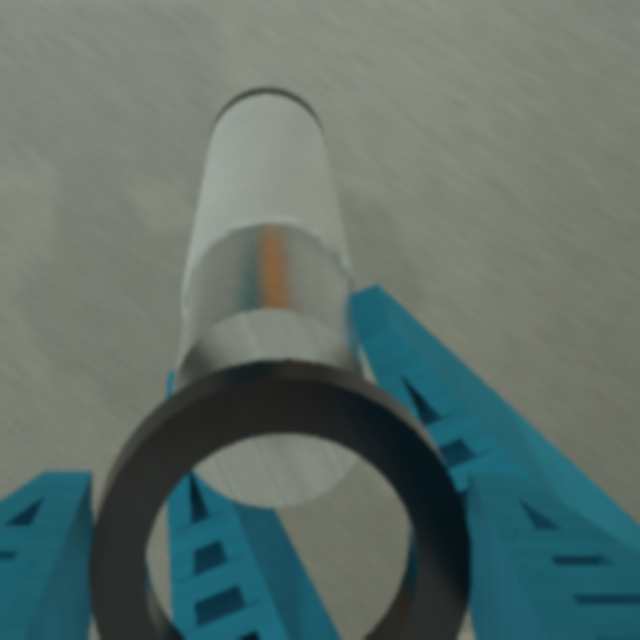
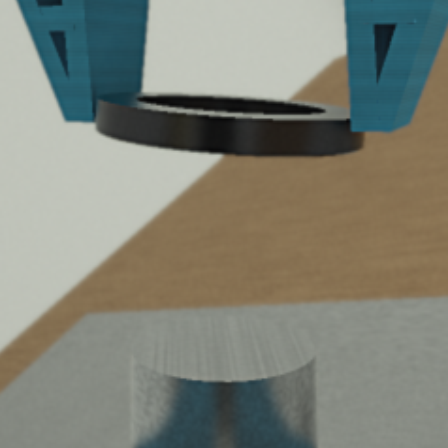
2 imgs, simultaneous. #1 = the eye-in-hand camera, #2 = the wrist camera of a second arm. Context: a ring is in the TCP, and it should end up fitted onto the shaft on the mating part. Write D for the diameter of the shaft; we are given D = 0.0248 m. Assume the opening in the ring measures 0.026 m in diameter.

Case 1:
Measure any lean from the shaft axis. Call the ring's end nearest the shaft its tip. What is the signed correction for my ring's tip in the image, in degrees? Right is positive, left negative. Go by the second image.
4°

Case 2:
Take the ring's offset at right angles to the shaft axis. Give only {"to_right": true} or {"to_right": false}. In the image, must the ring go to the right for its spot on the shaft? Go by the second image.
{"to_right": false}

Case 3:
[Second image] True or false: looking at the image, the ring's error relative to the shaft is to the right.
True
